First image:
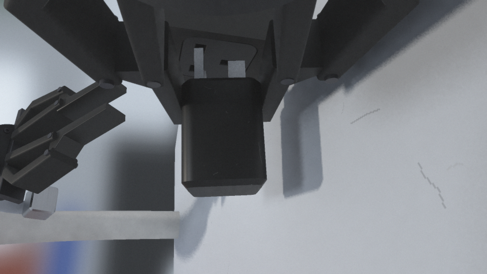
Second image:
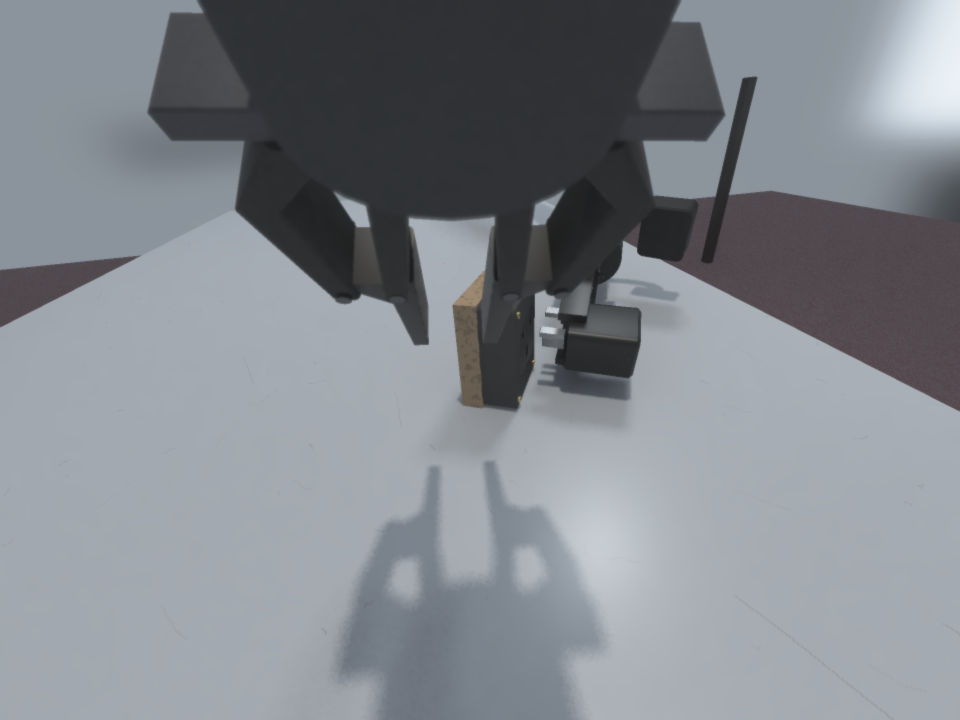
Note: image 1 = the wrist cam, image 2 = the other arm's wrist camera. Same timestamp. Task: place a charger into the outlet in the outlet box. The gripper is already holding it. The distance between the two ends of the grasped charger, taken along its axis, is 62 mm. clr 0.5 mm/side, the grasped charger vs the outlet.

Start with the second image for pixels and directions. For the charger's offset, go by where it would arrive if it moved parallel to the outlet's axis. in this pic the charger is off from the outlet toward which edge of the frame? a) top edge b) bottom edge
a

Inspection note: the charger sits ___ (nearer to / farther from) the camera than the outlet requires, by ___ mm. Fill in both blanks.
Farther from, 13 mm

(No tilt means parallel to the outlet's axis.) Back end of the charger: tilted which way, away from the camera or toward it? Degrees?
Away from the camera, 2°

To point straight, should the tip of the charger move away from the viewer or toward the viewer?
away

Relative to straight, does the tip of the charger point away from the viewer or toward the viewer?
toward

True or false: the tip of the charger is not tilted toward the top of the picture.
False

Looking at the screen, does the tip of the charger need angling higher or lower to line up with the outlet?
Lower
